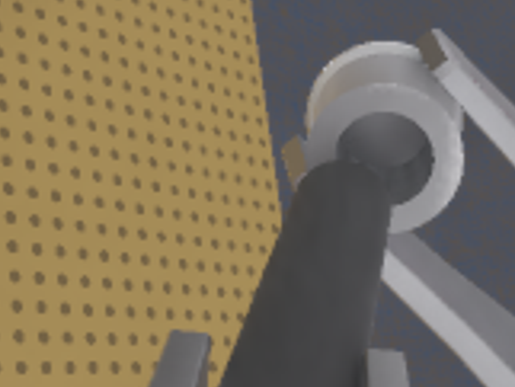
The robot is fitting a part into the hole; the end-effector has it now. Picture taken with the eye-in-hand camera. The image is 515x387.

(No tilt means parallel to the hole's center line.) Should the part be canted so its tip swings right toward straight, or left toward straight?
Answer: Left

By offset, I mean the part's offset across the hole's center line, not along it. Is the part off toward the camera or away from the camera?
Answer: away from the camera

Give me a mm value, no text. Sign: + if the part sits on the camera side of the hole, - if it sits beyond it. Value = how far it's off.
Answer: -8.6

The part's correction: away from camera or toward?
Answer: Toward the camera.

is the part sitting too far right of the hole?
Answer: no

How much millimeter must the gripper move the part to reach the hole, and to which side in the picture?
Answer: 7.0 mm to the right
